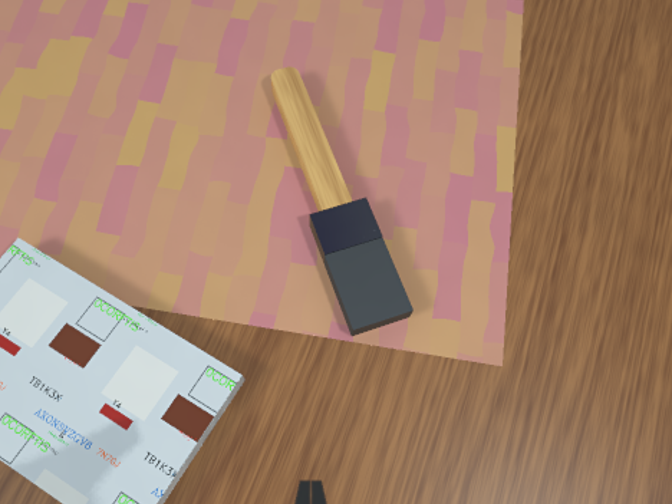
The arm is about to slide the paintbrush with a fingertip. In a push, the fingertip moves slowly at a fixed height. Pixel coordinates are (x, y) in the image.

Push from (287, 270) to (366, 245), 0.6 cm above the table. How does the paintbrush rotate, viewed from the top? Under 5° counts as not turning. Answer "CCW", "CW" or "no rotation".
CCW
